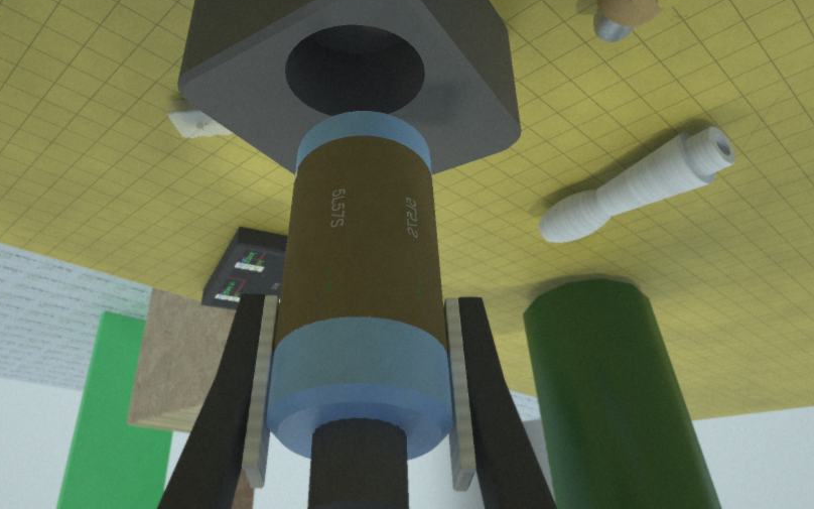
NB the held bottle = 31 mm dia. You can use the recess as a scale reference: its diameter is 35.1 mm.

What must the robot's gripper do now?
Tilt the held bottle's back end 12.6 degrees away from the camera, pivoting on its leading end. Shift the held bottle 3 mm left and 2 mm toward the camera. Then slide it straight in.
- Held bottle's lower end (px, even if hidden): (363, 156)
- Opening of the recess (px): (355, 76)
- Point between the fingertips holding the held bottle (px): (361, 309)
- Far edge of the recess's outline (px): (354, 119)
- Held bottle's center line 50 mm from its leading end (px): (360, 346)
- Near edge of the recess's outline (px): (355, 24)
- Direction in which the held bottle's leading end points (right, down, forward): [0.01, -0.75, 0.67]
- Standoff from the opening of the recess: 23 mm
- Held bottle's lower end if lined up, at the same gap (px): (352, 151)
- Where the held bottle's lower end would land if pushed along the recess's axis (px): (365, 81)
